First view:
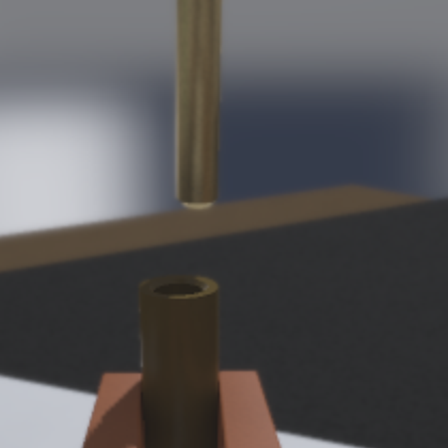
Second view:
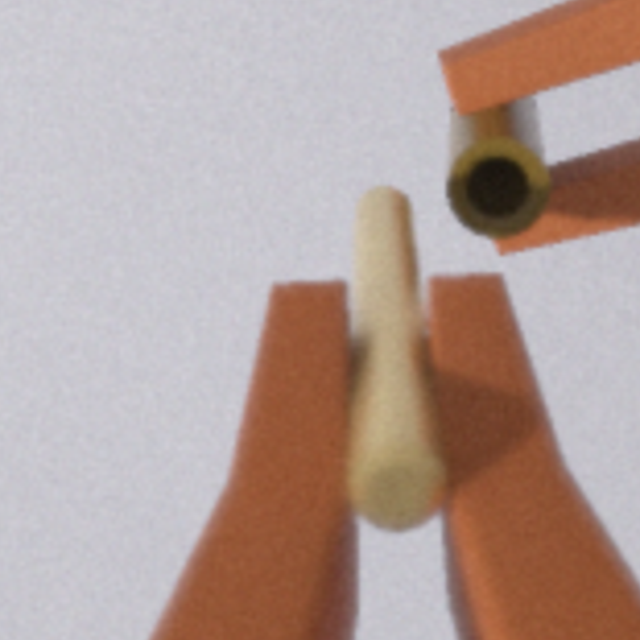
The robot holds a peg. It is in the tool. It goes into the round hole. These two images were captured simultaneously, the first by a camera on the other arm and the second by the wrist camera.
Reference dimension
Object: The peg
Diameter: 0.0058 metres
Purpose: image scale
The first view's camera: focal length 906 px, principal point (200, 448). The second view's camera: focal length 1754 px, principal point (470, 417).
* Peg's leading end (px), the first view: (197, 204)
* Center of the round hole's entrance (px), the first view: (178, 286)
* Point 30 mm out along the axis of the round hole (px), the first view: (173, 41)
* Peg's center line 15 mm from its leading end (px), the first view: (198, 91)
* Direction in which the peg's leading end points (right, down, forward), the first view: [-0.01, 0.86, 0.51]
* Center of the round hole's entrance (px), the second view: (498, 189)
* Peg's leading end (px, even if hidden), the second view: (383, 212)
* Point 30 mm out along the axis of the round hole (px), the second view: (502, 276)
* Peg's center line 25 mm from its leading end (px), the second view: (387, 281)
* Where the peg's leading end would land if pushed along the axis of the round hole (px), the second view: (387, 190)
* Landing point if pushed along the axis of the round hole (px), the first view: (197, 263)
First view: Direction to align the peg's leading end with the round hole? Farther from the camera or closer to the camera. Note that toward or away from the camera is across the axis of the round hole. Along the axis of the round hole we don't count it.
Closer
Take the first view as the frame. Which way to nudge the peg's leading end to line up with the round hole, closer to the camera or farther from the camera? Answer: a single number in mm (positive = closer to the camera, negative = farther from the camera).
11.0
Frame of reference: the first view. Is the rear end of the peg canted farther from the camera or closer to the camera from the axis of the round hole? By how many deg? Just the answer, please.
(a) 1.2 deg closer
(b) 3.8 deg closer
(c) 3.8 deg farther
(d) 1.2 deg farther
b
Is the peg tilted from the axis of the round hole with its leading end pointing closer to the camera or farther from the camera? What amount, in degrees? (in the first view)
3.8 deg farther
